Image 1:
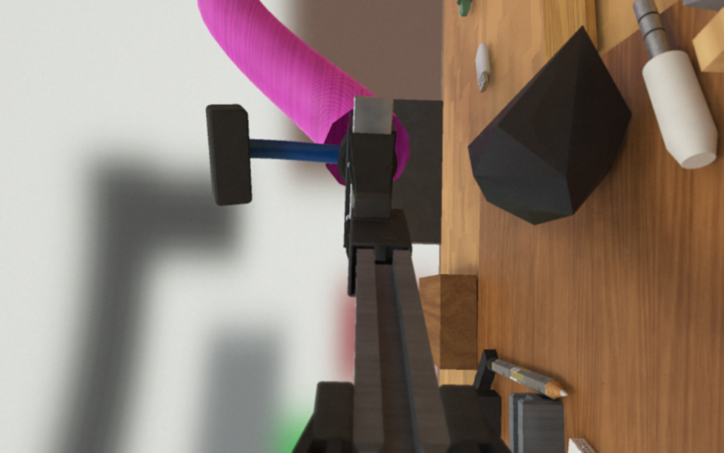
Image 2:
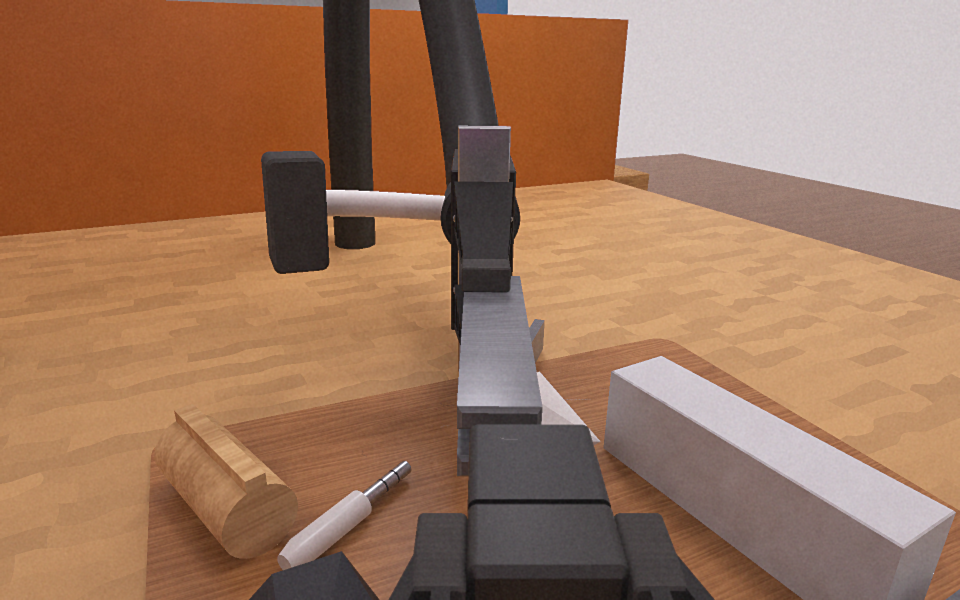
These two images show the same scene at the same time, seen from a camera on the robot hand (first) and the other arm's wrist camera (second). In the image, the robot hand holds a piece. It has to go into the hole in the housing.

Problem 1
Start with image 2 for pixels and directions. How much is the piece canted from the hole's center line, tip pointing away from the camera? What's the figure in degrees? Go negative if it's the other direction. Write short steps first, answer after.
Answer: Tip at (498, 445)
50 mm back along its center line: (494, 351)
If it were straight, that would be at (494, 351)
The difference has a component of 0.0 px away from the camera
At about 2.87 px/mm, that's 0.0 / 2.87 = 0.0 mm
Its back end leans asin(0.0 / 50) = 0° that way
So: 0

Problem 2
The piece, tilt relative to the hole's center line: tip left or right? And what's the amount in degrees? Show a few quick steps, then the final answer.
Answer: Tip at (498, 445)
50 mm back along its center line: (494, 351)
If it were straight, that would be at (494, 351)
The difference has a component of 0.0 px right
At about 3.2 px/mm, that's 0.0 / 3.2 = 0.0 mm
Its back end leans asin(0.0 / 50) = 0° that way
So: 0 degrees

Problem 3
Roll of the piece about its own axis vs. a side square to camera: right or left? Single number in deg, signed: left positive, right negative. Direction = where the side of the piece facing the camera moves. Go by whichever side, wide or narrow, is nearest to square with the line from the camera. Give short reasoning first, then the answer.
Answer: Across its tip, its midline runs from (461, 444) to (535, 445)
Square to the camera, that would run from (461, 446) to (535, 443)
So it's rolled about 4° right
So: -4
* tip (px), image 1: (382, 271)
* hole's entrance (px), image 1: (379, 271)
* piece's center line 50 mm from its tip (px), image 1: (388, 353)
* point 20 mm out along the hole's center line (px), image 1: (381, 297)
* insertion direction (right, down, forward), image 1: [0.00, -0.39, 0.92]
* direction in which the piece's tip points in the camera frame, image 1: [0.00, -0.39, 0.92]
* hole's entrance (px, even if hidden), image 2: (528, 473)
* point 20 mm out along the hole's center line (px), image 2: (522, 423)
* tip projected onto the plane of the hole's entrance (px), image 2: (500, 474)
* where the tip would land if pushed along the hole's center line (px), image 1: (381, 258)

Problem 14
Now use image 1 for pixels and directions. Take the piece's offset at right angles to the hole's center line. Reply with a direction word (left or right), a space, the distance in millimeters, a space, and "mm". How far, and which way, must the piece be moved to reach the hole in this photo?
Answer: left 1.2 mm

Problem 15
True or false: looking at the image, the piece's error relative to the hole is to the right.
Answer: True
